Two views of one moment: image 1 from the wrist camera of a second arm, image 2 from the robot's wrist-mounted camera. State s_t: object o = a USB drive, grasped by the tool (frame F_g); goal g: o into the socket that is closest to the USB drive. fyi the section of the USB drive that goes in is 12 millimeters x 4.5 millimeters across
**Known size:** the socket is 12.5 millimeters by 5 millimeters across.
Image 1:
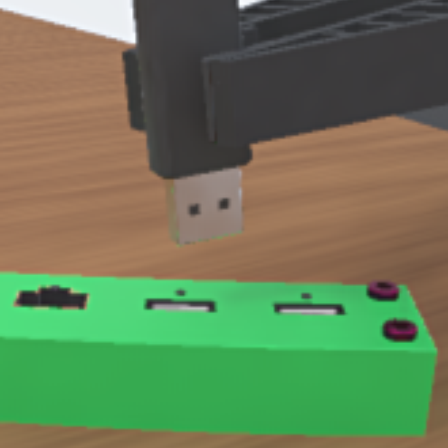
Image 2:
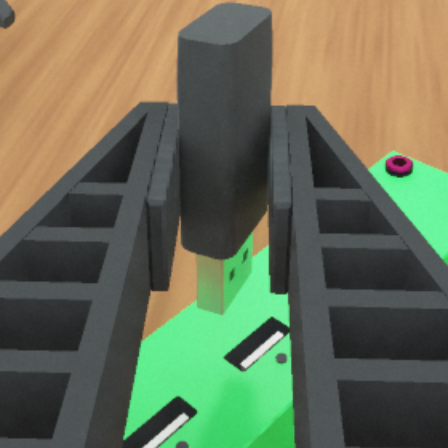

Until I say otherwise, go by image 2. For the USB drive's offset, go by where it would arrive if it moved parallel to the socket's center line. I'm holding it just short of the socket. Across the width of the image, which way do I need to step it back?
To the right.

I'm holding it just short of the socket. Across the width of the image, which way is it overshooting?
To the left.

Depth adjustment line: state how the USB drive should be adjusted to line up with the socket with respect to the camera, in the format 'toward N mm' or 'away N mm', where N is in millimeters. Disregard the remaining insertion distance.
away 0.8 mm

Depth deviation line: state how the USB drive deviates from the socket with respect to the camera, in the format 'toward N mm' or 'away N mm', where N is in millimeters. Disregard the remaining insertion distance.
toward 0.8 mm

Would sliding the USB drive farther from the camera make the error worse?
No

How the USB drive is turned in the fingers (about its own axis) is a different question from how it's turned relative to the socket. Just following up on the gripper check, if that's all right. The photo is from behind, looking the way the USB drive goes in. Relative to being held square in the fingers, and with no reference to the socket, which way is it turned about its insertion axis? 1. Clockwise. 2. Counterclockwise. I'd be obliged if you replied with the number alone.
1

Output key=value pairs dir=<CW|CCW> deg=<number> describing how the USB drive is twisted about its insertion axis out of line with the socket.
dir=CCW deg=21

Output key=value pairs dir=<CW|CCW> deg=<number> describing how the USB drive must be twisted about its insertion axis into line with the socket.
dir=CW deg=21

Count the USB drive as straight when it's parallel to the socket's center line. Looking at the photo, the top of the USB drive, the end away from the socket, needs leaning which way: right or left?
left

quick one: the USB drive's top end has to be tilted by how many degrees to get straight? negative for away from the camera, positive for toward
+4°

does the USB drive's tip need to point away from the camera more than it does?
yes

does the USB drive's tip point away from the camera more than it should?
no
